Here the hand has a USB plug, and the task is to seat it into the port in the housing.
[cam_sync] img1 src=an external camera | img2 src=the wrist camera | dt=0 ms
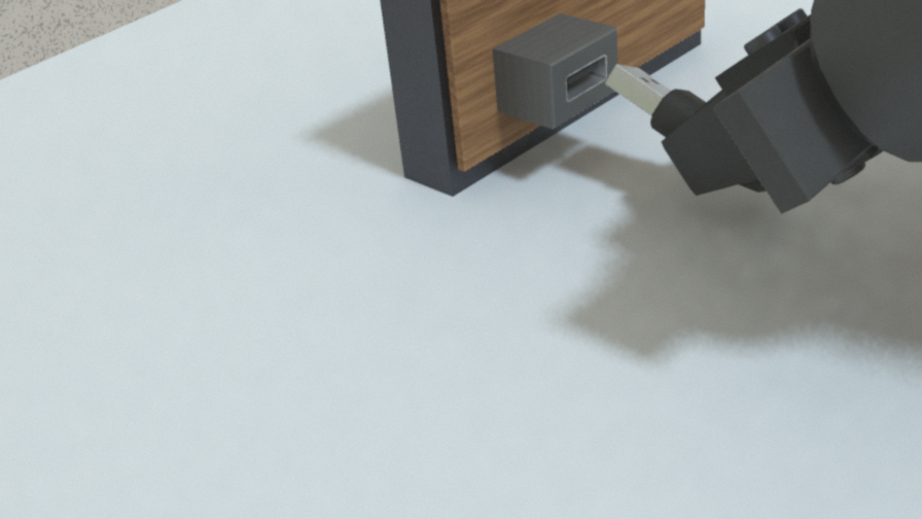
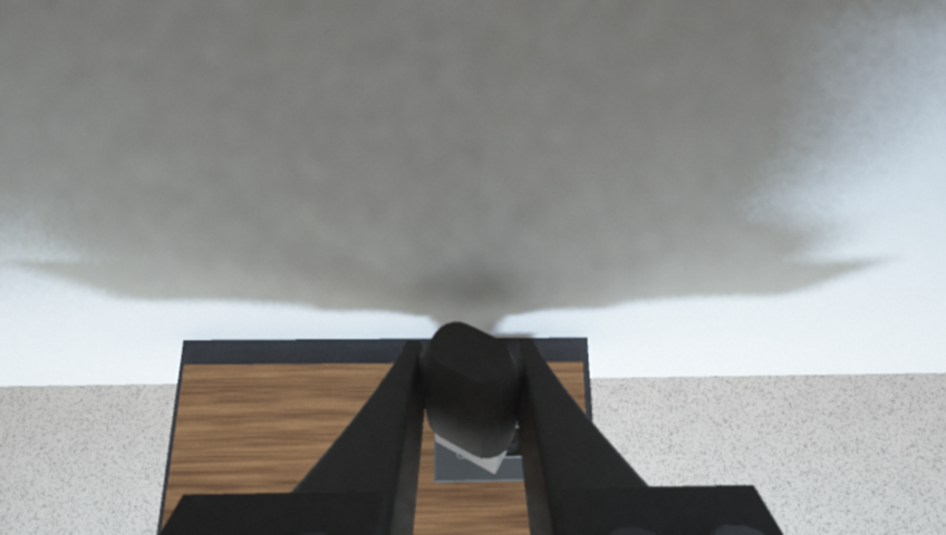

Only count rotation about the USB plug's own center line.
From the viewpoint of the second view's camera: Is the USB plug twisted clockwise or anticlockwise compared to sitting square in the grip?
Clockwise

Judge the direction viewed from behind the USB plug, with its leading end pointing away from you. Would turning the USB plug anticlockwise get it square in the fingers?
Yes
